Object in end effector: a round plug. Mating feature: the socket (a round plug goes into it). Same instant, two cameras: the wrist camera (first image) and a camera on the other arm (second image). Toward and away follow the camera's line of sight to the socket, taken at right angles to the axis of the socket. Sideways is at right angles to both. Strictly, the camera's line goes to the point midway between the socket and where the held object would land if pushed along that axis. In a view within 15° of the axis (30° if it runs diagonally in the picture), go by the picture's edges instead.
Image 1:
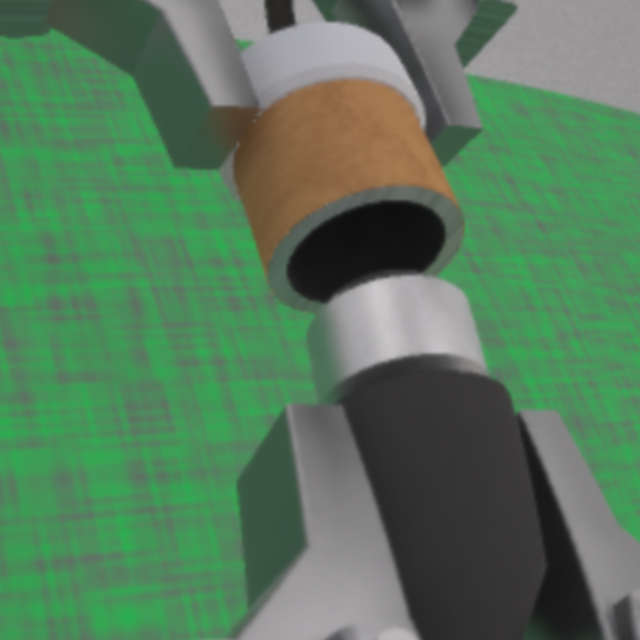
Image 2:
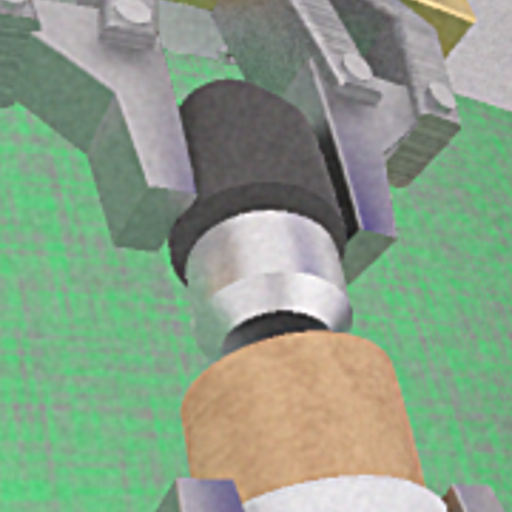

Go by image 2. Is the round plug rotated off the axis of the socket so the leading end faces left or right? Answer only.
Left
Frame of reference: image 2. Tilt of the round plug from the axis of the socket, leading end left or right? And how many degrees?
4 deg left
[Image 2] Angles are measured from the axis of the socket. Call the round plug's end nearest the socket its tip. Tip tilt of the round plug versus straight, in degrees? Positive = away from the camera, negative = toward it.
-3°
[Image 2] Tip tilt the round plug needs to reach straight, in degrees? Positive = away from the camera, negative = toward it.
+3°
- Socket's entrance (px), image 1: [367, 255]
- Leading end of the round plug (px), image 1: [383, 305]
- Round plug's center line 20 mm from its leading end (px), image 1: [420, 483]
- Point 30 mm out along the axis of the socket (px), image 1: [446, 519]
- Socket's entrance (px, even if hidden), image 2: [289, 399]
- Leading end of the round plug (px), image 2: [277, 347]
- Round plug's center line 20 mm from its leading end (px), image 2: [250, 212]
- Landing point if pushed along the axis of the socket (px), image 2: [290, 399]
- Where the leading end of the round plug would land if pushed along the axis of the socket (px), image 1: [365, 255]
